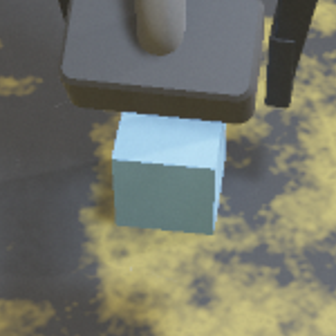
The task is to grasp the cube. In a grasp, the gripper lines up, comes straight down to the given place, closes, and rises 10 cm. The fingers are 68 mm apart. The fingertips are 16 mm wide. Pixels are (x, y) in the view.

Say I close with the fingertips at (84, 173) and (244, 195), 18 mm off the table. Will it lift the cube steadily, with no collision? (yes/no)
yes
